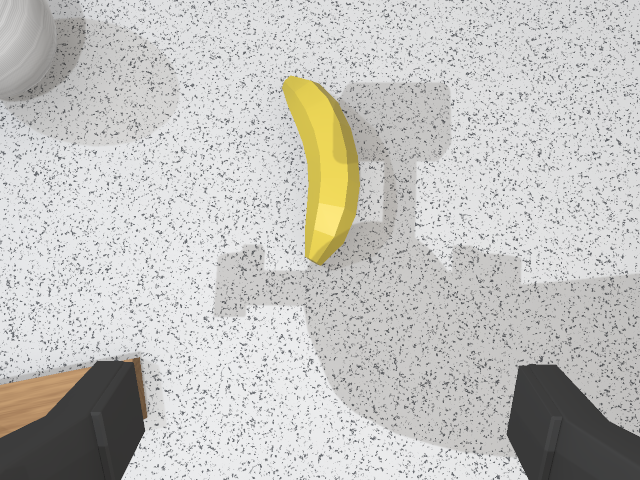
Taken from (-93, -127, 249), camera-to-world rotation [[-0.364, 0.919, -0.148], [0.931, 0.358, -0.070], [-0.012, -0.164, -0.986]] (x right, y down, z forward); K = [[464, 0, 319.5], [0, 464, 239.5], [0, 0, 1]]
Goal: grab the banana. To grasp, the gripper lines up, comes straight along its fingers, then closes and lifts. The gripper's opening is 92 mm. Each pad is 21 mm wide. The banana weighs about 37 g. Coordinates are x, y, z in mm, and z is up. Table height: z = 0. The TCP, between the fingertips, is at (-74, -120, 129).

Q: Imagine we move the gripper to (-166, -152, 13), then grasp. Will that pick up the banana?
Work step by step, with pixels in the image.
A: Open fingertips: (244, 168) and (418, 168)
Their height above the table: 13 mm
Way in: clear.
The fingers overlap it by 17 mm from their tips.
Width at the pads: 26 mm
Once gripped, the pads press on it head-on.
Weight: about 37 g
Center of mass: (325, 161)
The pads can hold that.
Answer: Yes.
